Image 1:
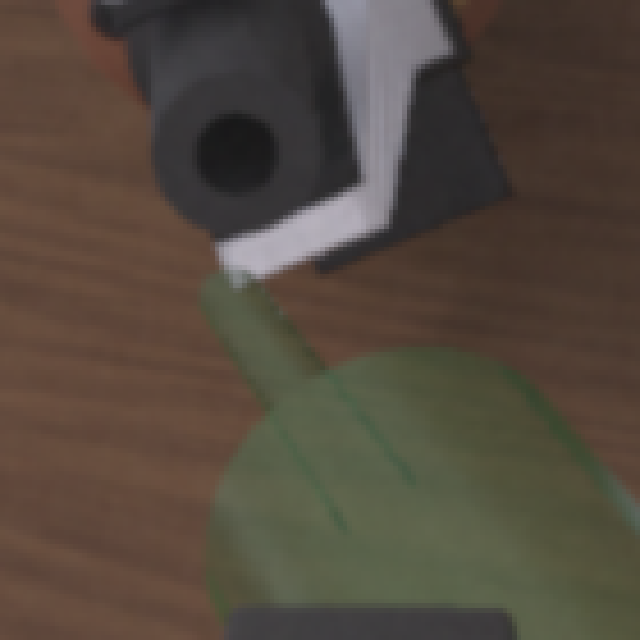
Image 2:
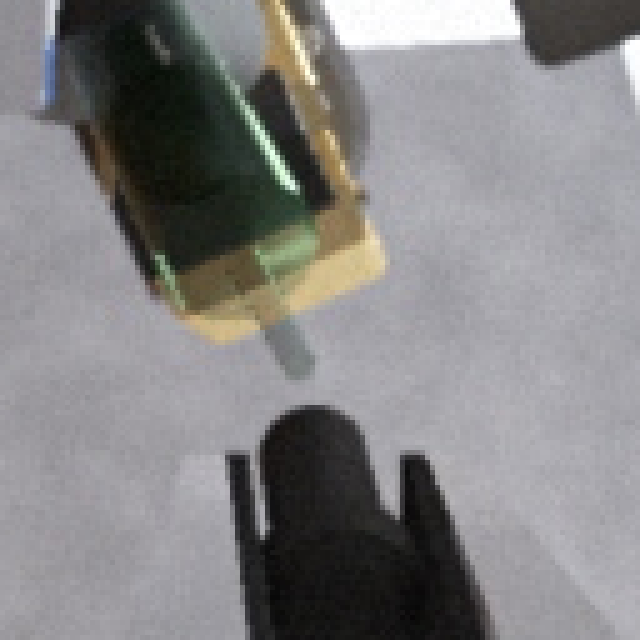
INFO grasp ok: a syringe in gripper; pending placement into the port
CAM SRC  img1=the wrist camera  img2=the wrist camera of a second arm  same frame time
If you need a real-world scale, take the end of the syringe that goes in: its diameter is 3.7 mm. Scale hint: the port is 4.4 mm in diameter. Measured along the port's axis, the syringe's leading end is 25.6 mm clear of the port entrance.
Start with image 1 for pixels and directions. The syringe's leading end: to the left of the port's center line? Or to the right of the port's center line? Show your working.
Leading end at [229, 296], port at [236, 154]
Gap along the axis ≈ 25.6 mm
Pushed straight in, it lands at [220, 148]
Its miss has a component of 15.5 px to the left
Scale that way ≈ 19.31 px/mm
Offset = 15.5 / 19.31 = 0.8 mm
Answer: Left
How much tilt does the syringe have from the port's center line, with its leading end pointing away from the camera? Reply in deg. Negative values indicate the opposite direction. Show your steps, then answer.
Leading end at [229, 296]
20 mm back along its center line: [363, 483]
If it were straight, that would be at [238, 444]
The difference has a component of 54.1 px further from the camera
At about 23.05 px/mm, that's 54.1 / 23.05 = 2.3 mm
Its tail end leans asin(2.3 / 20) = 7° that way, so its leading end points nearer to the camera
Answer: -7
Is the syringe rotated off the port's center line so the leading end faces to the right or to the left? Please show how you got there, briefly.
Leading end at [229, 296]
20 mm back along its center line: [363, 483]
If it were straight, that would be at [238, 444]
The difference has a component of 122.6 px to the right
At about 24.56 px/mm, that's 122.6 / 24.56 = 5.0 mm
Its tail end leans asin(5.0 / 20) = 14° that way, so its leading end points to the left
Answer: Left
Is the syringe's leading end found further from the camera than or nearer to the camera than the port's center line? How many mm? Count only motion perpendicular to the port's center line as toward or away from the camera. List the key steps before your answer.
Image 1: leading end at [229, 296], port at [236, 154]
Image 2: leading end at [300, 367], port at [312, 456]
Let g be the gap along the axis, d the offset away from image 1's camera, and s the offset to the right in image 1
s ≈ -0.8 mm
In image 1 it looks 6.4 mm out along the axis: 0.26 g + 0.96 d + 0.01 s = 6.4
In image 2 it looks 8.1 mm out along the axis: 0.34 g - 0.13 d + 0.93 s = 8.1
Solving: g = 25.9 mm, d = -0.3 mm
Answer: 0.3 mm nearer
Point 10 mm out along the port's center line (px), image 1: [240, 208]
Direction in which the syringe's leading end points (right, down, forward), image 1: [-0.25, -0.43, 0.87]
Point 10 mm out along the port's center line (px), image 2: [304, 416]
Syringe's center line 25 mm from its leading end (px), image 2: [236, 246]
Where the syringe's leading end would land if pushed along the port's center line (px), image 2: [320, 464]
